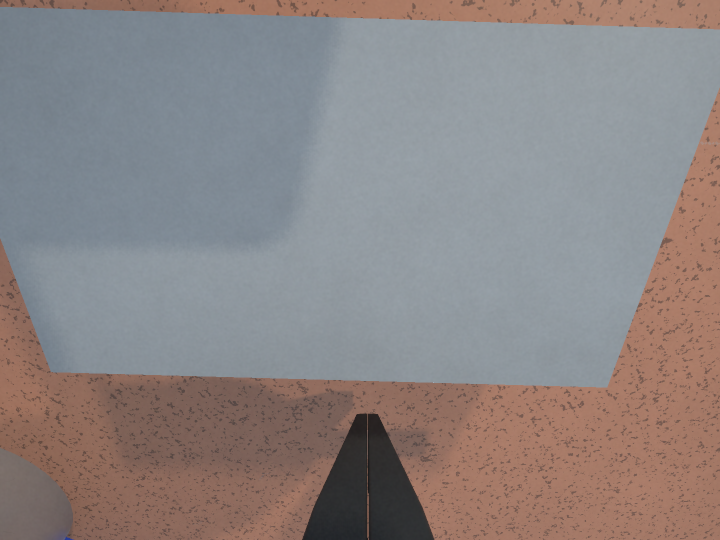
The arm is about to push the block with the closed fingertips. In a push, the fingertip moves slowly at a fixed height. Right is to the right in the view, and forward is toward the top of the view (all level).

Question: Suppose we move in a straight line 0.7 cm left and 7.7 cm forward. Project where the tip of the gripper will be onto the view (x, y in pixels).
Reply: (335, 154)

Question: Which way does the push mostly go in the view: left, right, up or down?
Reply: up

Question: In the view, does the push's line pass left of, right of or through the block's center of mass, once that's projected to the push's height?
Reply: Through it

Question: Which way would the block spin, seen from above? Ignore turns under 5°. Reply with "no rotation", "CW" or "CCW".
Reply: no rotation

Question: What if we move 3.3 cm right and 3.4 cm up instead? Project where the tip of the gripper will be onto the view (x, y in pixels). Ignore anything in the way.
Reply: (516, 538)

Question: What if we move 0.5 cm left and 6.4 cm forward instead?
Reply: (348, 212)

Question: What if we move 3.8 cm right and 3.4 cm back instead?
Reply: (482, 498)
